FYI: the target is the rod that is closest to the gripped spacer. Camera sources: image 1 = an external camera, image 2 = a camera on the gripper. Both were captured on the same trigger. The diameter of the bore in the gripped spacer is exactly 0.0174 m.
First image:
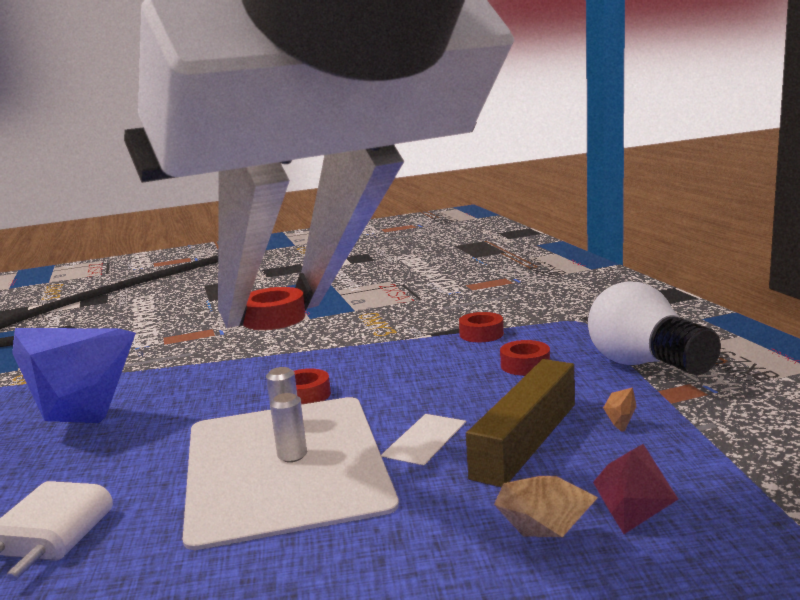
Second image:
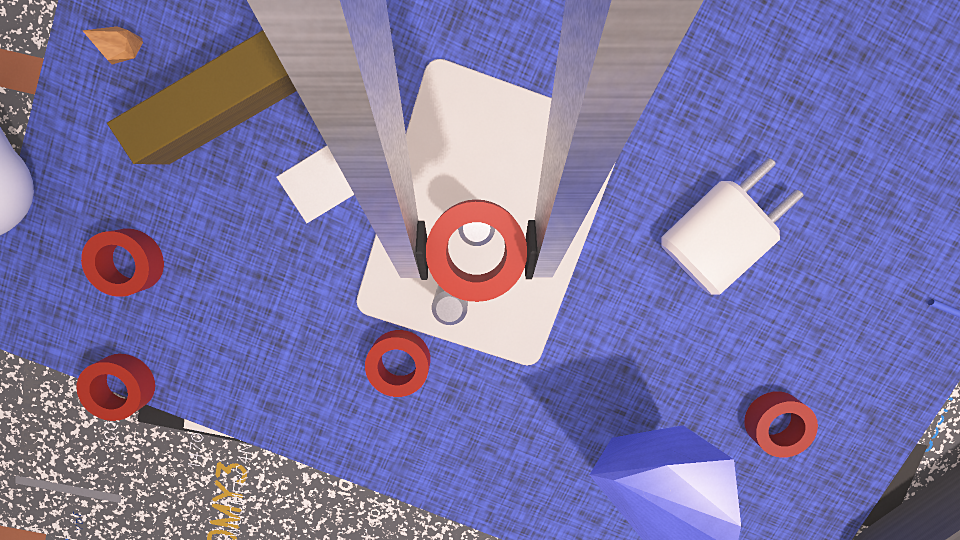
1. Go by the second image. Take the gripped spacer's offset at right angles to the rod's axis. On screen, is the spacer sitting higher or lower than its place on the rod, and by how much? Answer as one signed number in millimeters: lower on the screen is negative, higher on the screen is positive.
-1 mm

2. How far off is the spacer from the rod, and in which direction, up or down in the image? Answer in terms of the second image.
1 mm down
